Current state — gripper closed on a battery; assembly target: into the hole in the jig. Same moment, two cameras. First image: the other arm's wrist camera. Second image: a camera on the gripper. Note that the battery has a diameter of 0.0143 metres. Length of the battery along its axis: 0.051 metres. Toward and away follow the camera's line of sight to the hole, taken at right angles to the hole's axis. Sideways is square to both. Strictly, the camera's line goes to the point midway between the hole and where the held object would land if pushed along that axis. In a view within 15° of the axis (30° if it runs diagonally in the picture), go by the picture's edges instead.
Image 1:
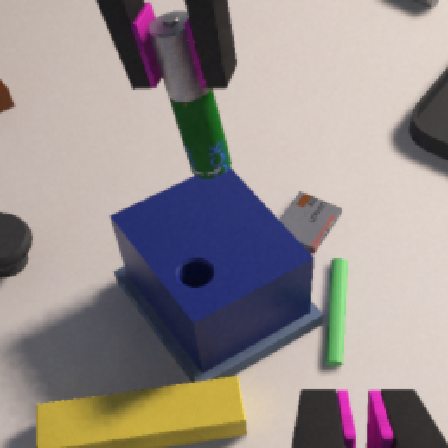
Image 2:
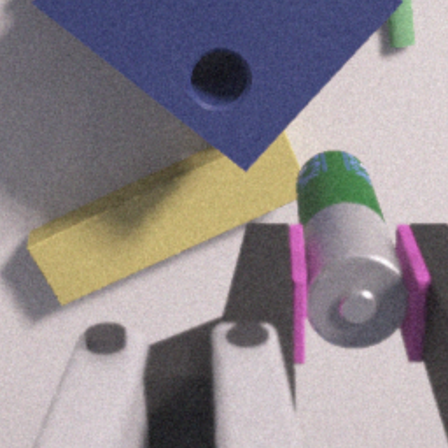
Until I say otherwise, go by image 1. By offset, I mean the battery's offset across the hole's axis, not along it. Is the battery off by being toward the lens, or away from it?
Toward the lens, 8.5 mm.
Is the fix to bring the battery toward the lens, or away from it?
Away from the lens, 8.5 mm.
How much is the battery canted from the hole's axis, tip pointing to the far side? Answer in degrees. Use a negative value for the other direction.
-7
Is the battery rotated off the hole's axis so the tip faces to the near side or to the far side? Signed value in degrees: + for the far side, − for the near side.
-7
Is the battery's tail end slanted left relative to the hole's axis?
Yes
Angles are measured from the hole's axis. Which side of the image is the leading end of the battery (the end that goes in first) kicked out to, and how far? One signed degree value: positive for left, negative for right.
-8°
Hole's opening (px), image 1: (195, 272)
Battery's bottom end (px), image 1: (211, 166)
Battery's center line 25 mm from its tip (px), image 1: (193, 101)
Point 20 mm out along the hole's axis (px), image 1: (190, 241)
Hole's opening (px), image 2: (219, 80)
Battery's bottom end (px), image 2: (333, 185)
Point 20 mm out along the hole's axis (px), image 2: (229, 101)
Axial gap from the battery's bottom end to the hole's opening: 65.6 mm
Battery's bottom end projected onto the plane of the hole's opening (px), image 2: (272, 91)
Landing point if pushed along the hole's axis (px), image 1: (223, 285)
